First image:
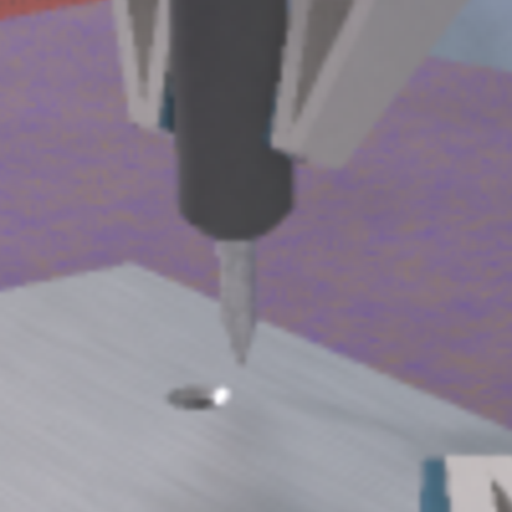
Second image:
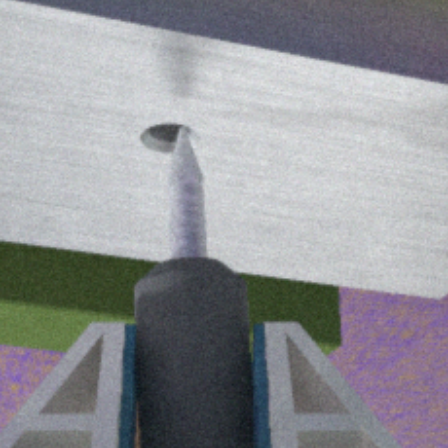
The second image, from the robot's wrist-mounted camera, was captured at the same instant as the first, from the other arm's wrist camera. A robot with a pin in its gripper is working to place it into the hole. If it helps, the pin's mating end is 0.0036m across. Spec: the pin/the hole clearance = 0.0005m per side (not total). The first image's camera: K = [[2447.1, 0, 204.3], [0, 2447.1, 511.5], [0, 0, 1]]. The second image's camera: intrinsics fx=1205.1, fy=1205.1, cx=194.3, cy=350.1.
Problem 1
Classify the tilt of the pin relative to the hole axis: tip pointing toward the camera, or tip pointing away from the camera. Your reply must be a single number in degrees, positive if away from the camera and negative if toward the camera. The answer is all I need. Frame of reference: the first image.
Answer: 6
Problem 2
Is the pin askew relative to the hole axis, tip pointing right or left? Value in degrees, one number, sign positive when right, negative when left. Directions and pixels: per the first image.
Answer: 1
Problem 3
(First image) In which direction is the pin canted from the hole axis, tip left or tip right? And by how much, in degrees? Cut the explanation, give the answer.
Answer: Right, 1°
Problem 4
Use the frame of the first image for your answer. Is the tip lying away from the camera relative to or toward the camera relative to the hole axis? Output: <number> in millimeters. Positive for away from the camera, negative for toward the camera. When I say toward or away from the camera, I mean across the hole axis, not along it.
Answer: 3.4
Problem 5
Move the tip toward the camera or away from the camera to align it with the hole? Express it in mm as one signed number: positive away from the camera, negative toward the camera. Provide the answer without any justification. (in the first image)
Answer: -3.4
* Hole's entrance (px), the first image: x=197, y=397
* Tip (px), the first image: x=241, y=368
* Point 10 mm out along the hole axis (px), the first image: x=195, y=300
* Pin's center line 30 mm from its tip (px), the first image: x=231, y=76
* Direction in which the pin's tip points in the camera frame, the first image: [0.04, 0.88, 0.48]
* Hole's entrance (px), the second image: x=169, y=138
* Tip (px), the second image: x=182, y=127
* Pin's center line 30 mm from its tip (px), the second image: x=196, y=417
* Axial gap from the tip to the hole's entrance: 1.8 mm
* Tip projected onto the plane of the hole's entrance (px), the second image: x=182, y=112
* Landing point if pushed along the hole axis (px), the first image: x=241, y=385
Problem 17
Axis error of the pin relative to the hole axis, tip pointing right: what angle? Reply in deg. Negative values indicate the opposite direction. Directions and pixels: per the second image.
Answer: -3
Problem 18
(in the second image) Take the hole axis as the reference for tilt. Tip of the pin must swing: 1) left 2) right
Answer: 2
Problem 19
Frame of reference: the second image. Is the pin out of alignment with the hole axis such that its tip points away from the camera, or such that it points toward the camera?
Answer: Toward
